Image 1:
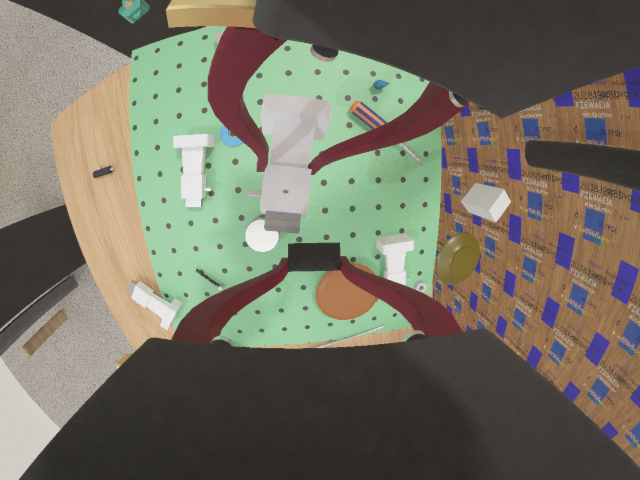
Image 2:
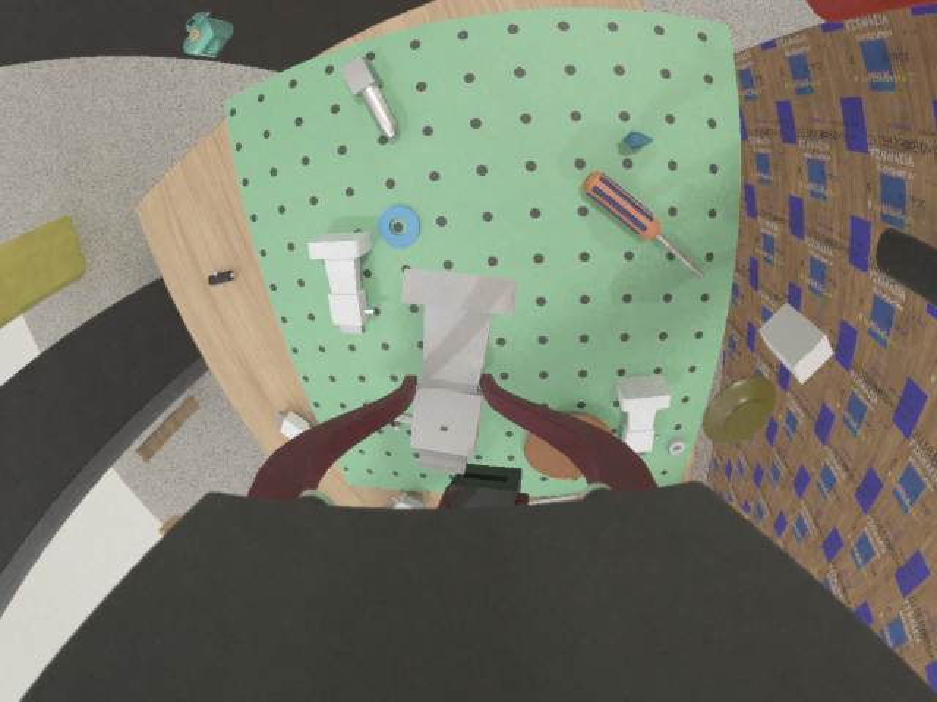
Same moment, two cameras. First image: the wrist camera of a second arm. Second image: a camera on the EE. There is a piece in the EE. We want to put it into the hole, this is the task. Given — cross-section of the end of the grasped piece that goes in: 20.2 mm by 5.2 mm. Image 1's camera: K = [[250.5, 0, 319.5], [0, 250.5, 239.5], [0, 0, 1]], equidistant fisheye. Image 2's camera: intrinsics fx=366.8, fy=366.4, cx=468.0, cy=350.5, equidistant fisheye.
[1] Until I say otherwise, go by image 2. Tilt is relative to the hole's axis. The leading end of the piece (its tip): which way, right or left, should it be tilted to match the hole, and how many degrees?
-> Right, 6°
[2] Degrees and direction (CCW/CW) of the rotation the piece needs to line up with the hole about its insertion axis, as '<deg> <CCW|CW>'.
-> 7 CW
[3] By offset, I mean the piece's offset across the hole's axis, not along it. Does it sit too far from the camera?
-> No.
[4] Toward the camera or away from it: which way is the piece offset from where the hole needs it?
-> Toward
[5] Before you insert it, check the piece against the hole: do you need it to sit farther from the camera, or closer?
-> Farther
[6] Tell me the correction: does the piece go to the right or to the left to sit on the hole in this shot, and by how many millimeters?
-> To the right, 19 millimeters
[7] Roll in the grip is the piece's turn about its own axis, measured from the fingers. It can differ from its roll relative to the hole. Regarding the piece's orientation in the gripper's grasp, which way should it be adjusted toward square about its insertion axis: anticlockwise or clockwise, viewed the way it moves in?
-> Anticlockwise
